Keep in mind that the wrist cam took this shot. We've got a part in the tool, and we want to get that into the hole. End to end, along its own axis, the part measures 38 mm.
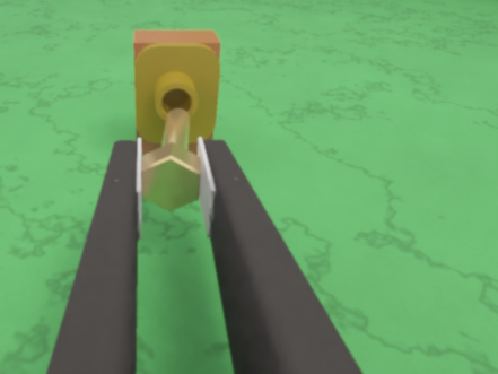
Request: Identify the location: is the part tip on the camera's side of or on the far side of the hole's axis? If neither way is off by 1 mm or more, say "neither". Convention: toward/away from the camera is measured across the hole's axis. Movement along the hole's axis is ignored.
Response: Far side
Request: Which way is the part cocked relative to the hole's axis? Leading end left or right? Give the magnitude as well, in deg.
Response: 7 degrees right
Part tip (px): (178, 119)
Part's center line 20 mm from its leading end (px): (174, 149)
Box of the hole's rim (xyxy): [162, 89, 191, 117]
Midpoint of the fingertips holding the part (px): (169, 159)
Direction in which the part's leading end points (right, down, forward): [0.08, -0.54, 0.84]
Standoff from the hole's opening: 3 mm
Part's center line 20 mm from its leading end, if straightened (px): (183, 149)
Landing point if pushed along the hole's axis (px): (177, 115)
